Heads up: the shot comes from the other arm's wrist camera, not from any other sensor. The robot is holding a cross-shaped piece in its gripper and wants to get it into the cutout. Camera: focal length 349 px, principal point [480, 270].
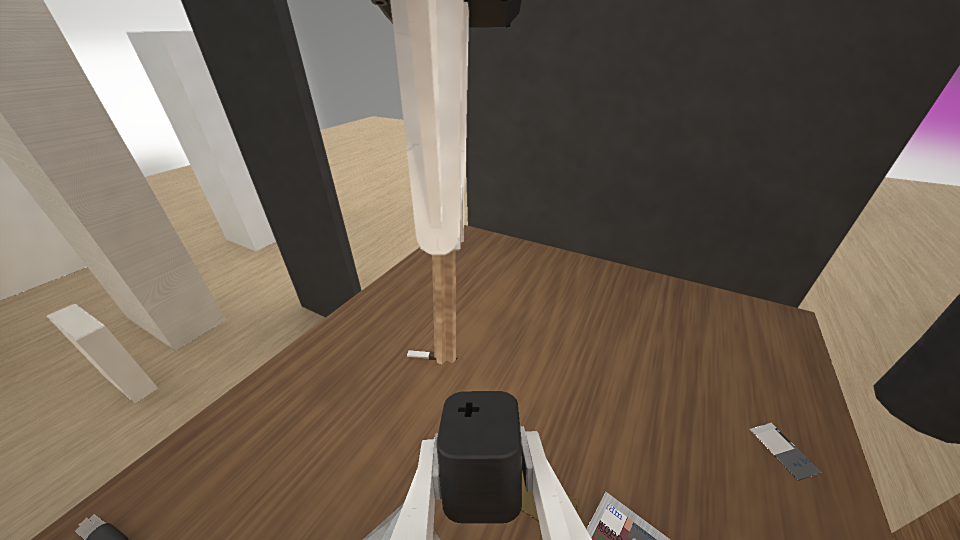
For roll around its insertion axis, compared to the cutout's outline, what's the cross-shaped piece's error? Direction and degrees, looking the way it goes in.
Clockwise 23.9°

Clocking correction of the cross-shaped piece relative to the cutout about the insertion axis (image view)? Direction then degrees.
CCW 23.9 deg

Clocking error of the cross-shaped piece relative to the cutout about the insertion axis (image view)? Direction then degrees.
CW 23.9 deg

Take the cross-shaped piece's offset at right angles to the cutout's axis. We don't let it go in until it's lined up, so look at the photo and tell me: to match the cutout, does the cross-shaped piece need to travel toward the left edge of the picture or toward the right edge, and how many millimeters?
Toward the right edge, 7 mm

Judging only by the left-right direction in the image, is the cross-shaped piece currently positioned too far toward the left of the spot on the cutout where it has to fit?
Yes

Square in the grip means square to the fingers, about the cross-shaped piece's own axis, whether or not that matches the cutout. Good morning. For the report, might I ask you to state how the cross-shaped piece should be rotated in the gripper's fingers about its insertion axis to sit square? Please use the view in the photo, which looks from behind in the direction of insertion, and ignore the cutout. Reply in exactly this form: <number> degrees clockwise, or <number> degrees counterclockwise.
23.9 degrees counterclockwise

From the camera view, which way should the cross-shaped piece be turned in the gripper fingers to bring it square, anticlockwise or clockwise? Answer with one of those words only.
anticlockwise

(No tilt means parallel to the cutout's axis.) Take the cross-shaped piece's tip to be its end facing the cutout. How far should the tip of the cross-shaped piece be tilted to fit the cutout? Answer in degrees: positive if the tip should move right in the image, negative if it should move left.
+3.5°

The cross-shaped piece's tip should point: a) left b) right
b

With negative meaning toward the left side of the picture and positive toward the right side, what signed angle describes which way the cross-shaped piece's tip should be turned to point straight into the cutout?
+3.5°
